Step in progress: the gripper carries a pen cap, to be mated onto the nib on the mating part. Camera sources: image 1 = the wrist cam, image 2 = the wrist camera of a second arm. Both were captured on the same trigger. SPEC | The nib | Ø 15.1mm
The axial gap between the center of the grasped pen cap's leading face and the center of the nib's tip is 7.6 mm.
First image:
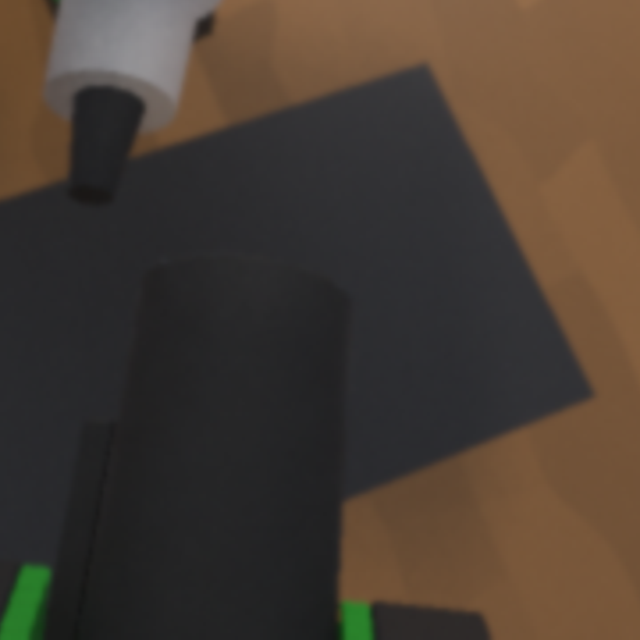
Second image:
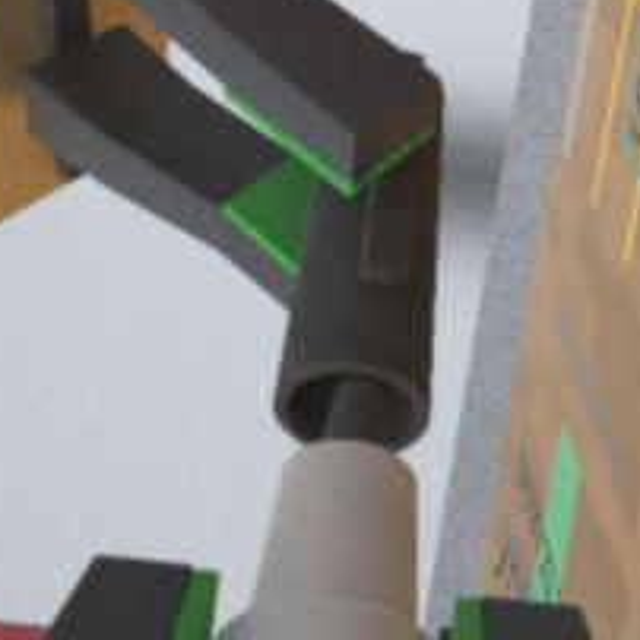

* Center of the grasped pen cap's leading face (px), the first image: (246, 294)
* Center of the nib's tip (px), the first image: (90, 195)
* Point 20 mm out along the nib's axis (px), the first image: (41, 431)
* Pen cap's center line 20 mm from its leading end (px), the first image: (216, 562)
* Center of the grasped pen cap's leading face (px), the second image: (351, 414)
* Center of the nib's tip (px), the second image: (359, 391)
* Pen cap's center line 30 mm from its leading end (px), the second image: (374, 217)
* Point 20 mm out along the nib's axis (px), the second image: (375, 240)
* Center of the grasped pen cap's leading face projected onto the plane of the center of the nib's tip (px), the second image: (343, 478)
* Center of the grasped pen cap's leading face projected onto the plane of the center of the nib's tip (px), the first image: (255, 210)

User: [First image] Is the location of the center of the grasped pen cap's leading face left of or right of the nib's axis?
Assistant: Right

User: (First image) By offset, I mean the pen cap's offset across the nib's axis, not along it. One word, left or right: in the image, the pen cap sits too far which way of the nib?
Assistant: right

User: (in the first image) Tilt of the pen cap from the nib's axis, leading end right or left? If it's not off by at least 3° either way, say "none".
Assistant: none

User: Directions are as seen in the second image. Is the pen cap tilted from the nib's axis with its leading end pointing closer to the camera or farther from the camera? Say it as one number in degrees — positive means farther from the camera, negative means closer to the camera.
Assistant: 1

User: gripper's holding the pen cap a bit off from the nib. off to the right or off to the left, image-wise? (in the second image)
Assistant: to the left

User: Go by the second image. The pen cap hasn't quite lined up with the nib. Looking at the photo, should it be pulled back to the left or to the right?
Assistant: It should be pulled back to the right.
